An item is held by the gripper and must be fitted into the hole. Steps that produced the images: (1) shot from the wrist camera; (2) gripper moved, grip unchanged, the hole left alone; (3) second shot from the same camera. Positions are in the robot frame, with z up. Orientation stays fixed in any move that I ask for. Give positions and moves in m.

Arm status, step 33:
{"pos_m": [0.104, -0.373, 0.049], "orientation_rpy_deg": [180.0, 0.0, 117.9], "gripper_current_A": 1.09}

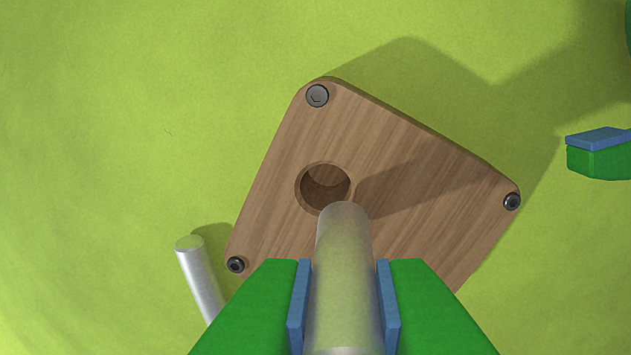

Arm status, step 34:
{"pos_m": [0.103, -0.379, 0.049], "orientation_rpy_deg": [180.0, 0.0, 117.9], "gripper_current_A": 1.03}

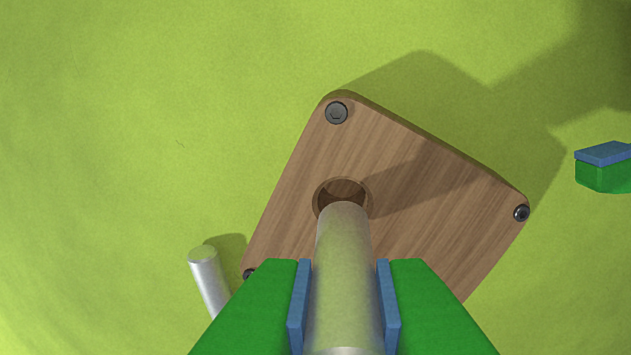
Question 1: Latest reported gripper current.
1.03 A
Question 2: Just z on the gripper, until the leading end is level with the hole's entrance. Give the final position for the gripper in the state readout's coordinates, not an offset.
[0.103, -0.379, 0.043]
